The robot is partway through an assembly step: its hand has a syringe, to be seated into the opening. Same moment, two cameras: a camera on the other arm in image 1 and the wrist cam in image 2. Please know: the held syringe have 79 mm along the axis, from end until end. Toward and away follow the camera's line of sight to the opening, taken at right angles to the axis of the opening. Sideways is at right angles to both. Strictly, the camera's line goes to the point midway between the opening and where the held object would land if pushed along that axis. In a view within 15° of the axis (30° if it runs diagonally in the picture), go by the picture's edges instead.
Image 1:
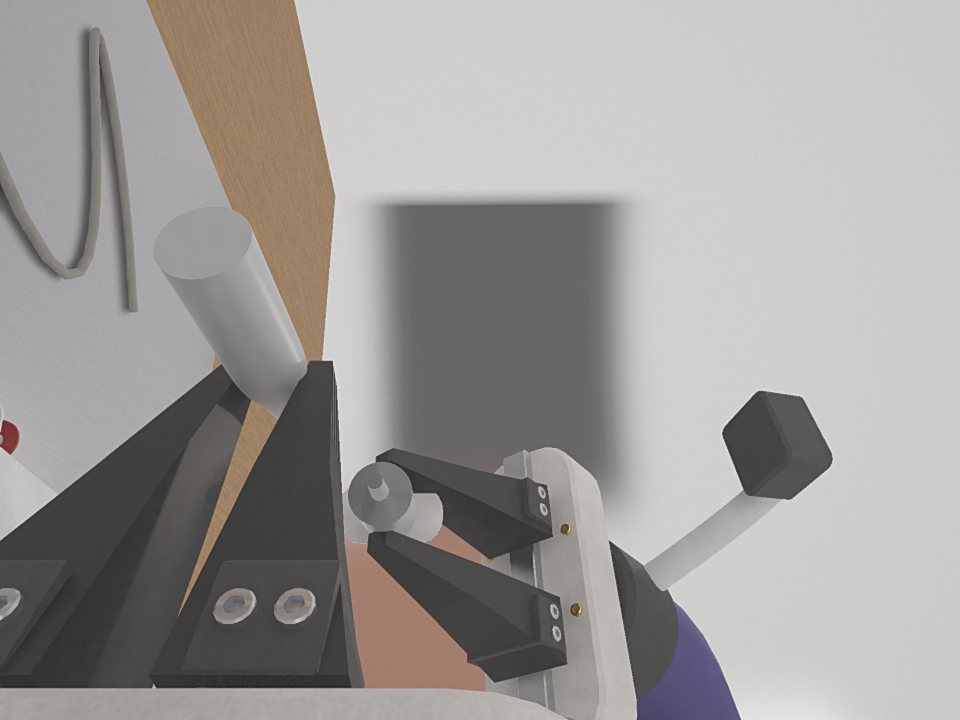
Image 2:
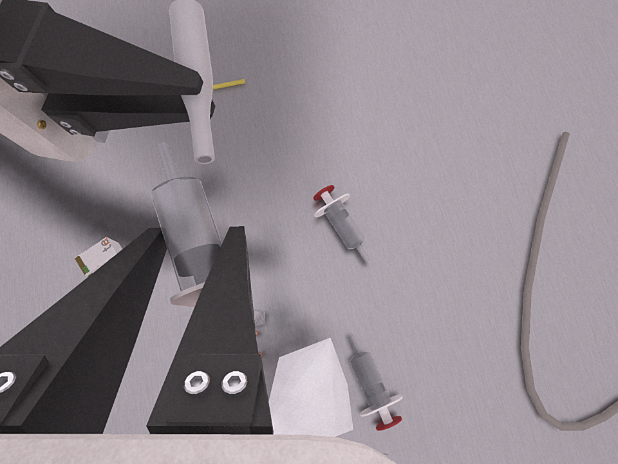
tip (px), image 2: [162, 145]
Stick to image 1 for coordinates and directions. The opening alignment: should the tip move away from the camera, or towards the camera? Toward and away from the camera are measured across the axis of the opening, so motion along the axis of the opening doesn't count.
away
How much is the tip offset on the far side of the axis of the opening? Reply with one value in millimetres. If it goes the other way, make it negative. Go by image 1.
-19
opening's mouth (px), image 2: [204, 159]
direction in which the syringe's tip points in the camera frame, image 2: [-0.36, -0.91, 0.22]
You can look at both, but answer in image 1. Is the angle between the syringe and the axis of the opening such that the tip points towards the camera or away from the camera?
towards
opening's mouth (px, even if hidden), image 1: [309, 441]
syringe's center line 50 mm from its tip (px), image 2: [199, 260]
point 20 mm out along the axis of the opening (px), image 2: [209, 200]
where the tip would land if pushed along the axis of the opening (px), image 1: [374, 480]
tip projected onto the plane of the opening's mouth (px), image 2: [162, 144]
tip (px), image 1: [374, 480]
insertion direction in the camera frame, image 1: [0.00, -0.53, -0.85]
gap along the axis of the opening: 1 mm
